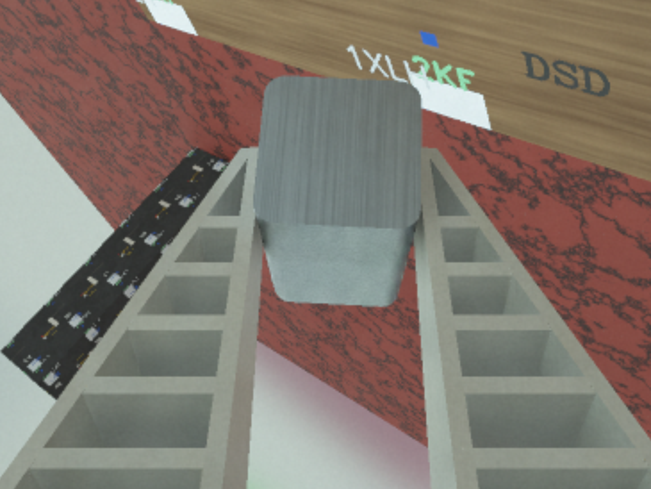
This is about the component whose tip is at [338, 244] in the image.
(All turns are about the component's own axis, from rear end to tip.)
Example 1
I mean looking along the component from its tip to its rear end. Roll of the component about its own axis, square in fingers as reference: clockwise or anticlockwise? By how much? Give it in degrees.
anticlockwise, 3 degrees

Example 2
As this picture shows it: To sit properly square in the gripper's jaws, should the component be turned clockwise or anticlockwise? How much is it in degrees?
anticlockwise, 3 degrees

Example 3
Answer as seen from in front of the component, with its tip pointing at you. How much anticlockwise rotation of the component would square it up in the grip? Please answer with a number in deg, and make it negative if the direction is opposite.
-3

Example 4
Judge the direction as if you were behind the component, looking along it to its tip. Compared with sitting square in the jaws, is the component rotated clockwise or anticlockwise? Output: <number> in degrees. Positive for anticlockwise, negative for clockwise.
-3
